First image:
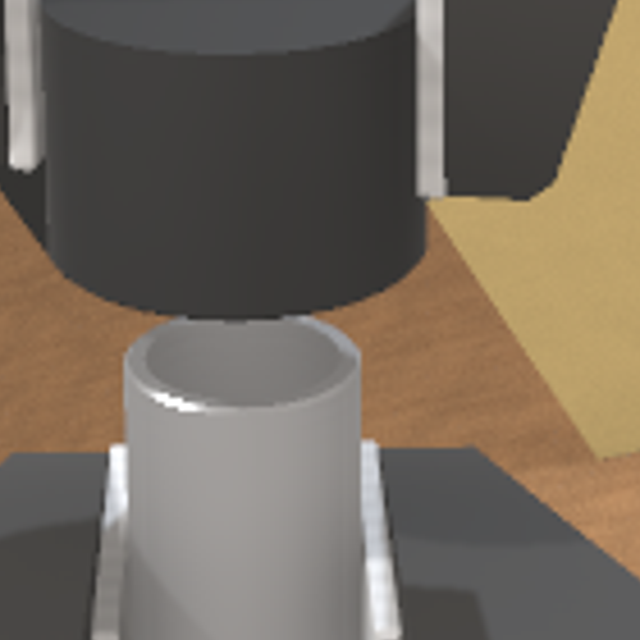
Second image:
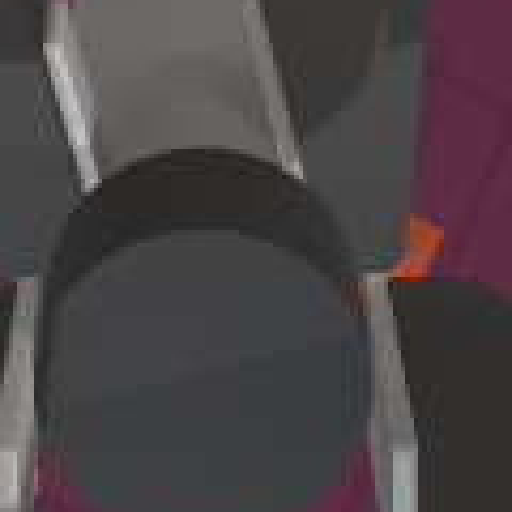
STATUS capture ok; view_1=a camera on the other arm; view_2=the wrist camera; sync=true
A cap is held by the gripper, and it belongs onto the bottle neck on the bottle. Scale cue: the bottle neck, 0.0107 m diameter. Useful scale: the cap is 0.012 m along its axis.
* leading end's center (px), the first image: [237, 244]
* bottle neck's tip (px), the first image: [242, 356]
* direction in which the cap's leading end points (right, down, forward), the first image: [0.01, 0.96, 0.29]
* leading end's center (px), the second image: [202, 292]
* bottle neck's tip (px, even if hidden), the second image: [197, 249]
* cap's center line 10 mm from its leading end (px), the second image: [203, 373]
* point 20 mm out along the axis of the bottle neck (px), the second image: [199, 411]
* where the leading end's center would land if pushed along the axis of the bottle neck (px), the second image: [201, 253]
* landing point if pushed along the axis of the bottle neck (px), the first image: [239, 353]
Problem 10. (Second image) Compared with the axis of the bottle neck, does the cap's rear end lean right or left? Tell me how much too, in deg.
0°
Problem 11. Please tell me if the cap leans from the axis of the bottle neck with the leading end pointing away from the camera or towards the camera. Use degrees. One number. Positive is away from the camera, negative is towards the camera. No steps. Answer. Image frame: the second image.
0
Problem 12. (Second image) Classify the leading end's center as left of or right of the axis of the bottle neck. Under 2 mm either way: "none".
none
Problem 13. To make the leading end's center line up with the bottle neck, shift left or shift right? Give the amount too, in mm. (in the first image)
right, 0.1 mm
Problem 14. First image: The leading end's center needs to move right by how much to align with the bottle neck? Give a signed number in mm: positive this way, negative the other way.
0.1
